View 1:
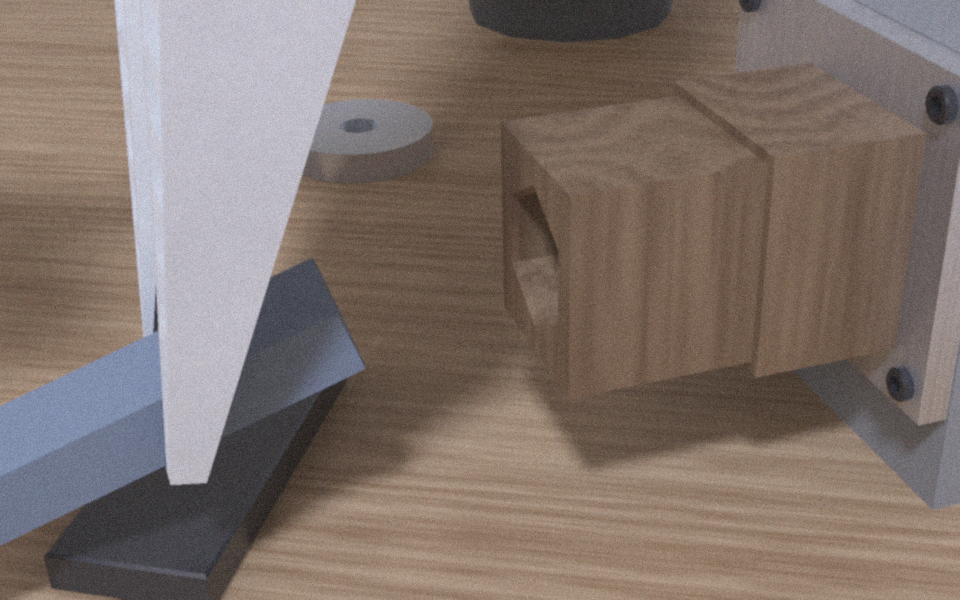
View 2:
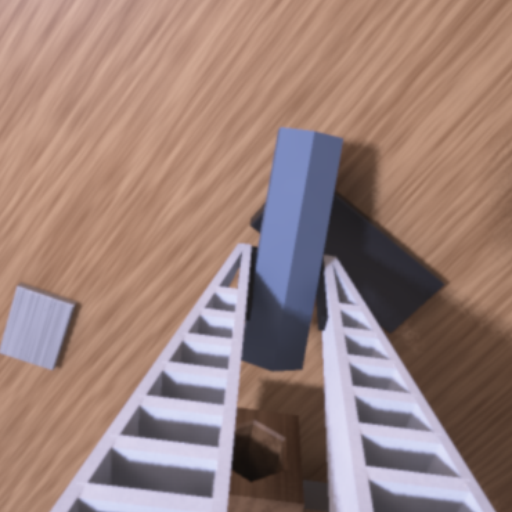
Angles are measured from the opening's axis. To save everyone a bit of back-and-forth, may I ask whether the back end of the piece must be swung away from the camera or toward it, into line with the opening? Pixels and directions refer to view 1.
Toward

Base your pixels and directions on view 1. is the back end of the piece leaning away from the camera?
yes

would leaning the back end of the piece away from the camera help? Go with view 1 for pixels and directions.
no

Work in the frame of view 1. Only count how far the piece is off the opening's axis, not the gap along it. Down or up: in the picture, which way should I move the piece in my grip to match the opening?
up

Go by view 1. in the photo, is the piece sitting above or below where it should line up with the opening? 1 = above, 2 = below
2

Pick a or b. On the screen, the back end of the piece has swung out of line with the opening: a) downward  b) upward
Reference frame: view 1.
a

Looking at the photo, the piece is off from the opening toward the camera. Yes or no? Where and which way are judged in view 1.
No

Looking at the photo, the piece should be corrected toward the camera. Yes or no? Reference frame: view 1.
Yes
